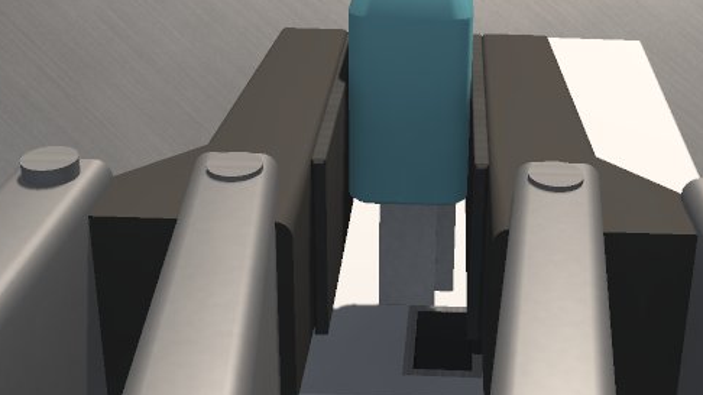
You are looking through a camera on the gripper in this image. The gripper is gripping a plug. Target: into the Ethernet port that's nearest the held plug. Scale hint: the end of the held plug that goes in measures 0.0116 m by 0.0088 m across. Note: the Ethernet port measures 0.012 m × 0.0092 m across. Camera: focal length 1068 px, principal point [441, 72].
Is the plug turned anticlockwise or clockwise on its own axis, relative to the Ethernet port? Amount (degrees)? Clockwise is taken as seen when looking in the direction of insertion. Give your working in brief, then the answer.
Across its leading end, its midline runs from [373, 279] to [444, 281]
Matched to the Ethernet port, that would run from [373, 278] to [444, 281]
So it's rolled about 1° anticlockwise
=> anticlockwise, 1°
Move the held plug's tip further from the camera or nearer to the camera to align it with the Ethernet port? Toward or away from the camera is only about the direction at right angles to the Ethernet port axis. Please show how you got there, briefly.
Leading end at [408, 280], Ethernet port at [443, 339]
Gap along the axis ≈ 6.5 mm
Pushed straight in, it lands at [408, 324]
Its miss has a component of 14.8 px further from the camera
Scale that way ≈ 4.74 px/mm
Offset = 14.8 / 4.74 = 3.1 mm
=> nearer
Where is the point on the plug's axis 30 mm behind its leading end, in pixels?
[412, 53]
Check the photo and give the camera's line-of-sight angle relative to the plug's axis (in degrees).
58°
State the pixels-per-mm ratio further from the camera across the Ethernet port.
4.8
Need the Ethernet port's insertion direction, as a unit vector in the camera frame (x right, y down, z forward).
[-0.03, 0.93, 0.37]
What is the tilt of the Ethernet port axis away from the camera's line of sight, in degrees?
55°
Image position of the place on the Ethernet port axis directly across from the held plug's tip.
[445, 295]
